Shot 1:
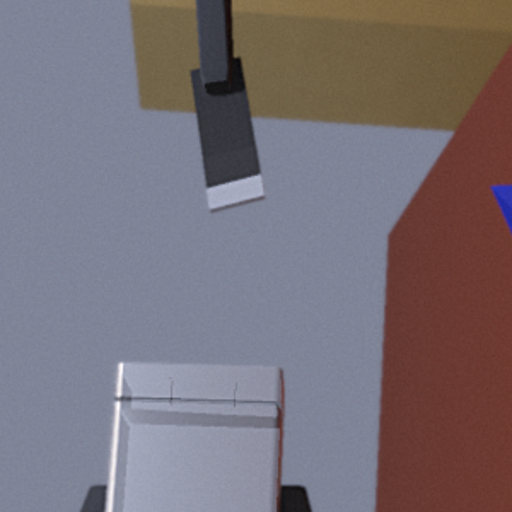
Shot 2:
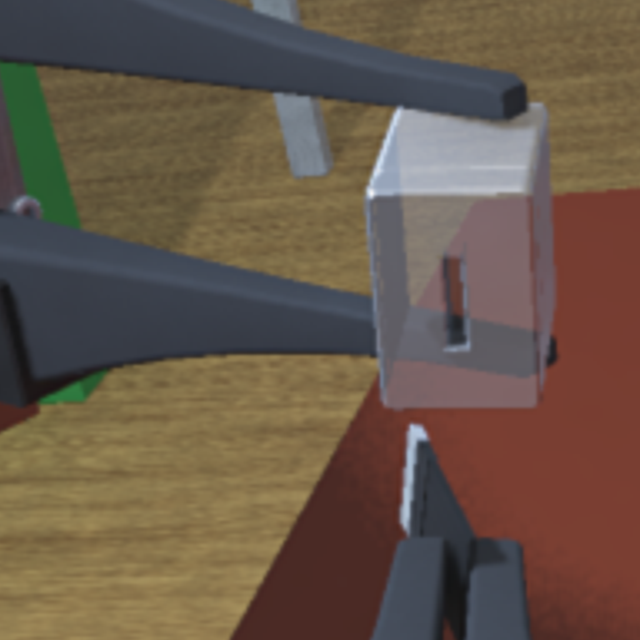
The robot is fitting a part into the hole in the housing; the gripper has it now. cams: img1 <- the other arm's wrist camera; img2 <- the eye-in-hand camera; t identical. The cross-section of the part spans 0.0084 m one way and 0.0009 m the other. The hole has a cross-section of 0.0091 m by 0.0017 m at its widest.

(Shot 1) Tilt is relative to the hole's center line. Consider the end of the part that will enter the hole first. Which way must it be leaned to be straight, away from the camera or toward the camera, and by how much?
Away from the camera, 17°
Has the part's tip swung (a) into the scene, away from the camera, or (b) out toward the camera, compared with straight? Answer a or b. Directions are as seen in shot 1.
b
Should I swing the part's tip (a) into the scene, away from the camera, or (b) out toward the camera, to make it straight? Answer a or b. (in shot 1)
a
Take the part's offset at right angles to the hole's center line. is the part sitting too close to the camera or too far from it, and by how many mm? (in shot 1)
too close to the camera, 1.6 mm
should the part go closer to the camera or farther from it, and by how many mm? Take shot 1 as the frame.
farther from the camera, 1.6 mm
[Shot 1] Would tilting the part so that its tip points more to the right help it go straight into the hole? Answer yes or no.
no
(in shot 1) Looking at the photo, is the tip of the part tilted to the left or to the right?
To the right.
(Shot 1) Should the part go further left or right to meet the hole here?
left
